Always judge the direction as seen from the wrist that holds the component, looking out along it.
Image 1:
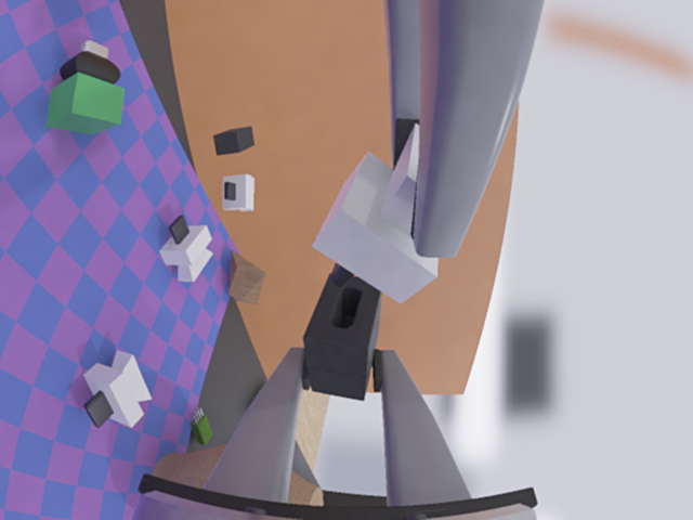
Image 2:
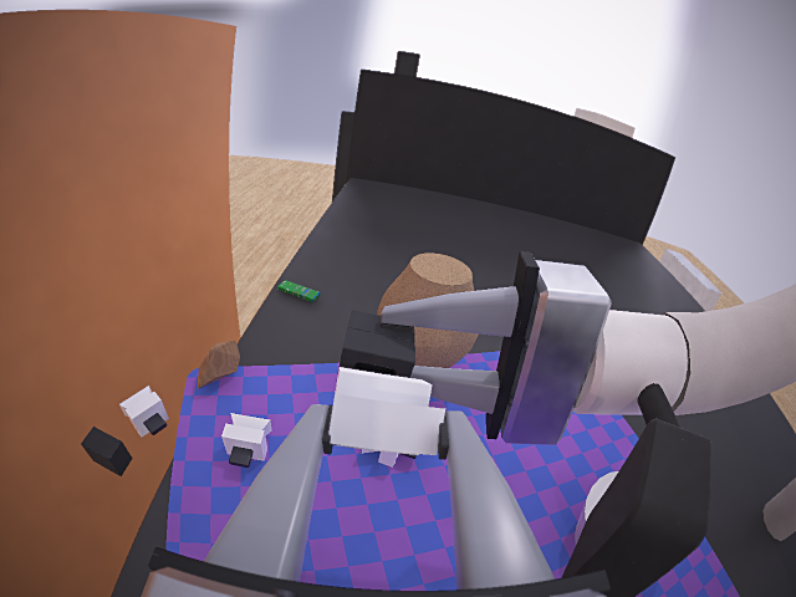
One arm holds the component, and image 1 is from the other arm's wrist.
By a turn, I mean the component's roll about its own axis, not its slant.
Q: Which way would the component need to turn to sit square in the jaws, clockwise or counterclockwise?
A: Counterclockwise

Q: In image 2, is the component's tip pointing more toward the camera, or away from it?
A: Away
